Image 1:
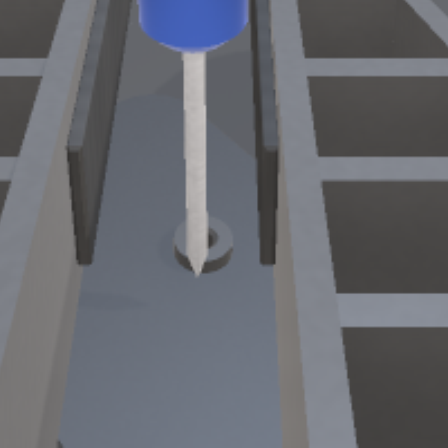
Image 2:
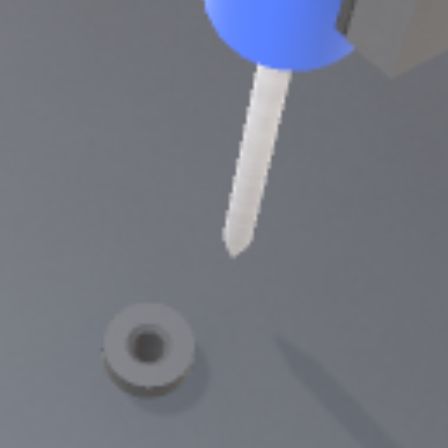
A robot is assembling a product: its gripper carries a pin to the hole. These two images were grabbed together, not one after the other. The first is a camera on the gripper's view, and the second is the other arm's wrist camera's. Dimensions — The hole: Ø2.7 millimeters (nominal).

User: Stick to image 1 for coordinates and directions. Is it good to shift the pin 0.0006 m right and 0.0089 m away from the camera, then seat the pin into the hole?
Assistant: Not yet. Swing the pin's back end 2° toward the camera, pivoting on its tip. Then make that move, and slide it straight in.
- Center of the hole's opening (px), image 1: x=203, y=237
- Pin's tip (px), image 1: x=197, y=275
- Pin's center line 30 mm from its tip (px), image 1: x=194, y=64
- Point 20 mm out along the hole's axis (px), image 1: x=207, y=115
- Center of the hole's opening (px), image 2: x=149, y=344
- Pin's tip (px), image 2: x=233, y=255
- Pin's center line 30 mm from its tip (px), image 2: x=280, y=41
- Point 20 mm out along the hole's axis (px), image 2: x=165, y=216
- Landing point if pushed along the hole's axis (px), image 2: x=228, y=277
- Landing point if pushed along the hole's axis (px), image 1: x=197, y=296
